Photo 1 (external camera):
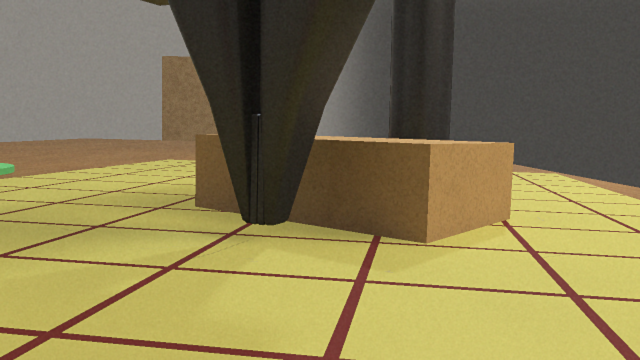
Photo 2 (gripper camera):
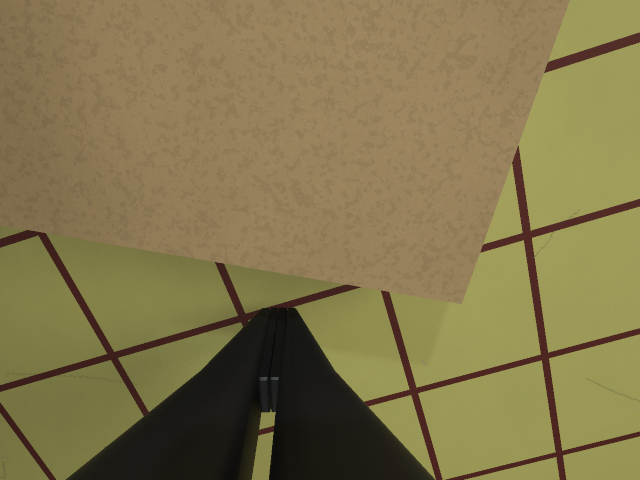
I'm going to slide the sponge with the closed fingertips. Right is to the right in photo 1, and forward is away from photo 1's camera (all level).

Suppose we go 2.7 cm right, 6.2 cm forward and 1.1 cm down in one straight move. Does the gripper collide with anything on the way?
Yes
